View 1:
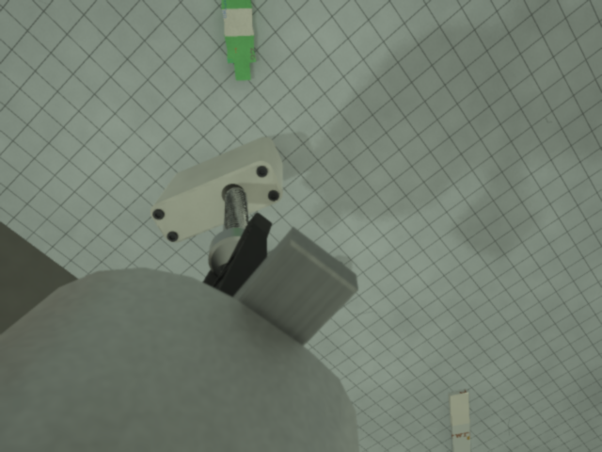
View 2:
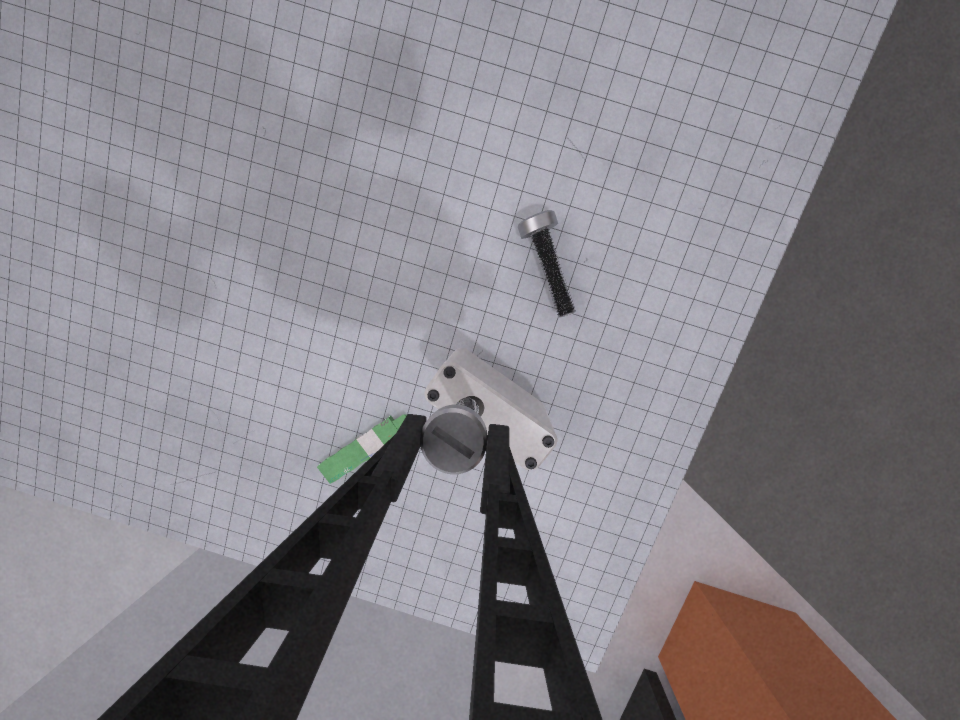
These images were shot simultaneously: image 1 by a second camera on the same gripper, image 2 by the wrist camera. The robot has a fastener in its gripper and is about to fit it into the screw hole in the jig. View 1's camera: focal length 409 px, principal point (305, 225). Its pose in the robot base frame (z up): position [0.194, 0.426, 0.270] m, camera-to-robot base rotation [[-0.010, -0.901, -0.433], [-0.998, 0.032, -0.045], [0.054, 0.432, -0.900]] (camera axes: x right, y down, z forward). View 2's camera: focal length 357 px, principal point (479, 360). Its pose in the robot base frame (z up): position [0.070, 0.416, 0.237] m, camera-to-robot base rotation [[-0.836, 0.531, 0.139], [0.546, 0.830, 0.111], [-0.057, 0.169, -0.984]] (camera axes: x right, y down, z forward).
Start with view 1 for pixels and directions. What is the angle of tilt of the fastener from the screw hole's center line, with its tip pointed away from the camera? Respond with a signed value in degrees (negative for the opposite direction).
-2
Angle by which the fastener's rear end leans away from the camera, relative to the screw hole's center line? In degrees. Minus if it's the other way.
2
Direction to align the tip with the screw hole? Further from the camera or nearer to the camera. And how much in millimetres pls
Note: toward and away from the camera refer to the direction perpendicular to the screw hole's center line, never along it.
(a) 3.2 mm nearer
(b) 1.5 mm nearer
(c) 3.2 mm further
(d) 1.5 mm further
d
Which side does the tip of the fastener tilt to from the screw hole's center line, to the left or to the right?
Left
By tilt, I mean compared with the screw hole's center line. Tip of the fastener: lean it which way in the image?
Right
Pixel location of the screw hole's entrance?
(233, 194)
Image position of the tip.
(236, 197)
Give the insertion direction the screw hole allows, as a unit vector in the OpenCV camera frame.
[-0.05, -0.43, 0.90]
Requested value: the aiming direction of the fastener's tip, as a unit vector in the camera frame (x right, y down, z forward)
[-0.15, -0.49, 0.86]
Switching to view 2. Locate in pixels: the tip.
(467, 408)
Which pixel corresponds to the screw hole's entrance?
(471, 407)
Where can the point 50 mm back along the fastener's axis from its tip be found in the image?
(456, 434)
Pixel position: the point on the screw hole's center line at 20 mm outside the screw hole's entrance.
(468, 420)
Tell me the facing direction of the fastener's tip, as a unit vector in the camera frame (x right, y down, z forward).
[0.04, -0.05, 1.00]
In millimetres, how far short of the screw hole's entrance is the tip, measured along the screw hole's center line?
5.9 mm
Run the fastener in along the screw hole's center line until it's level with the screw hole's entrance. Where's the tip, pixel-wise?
(468, 405)
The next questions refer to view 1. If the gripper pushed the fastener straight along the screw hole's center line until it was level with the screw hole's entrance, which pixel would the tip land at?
(237, 193)
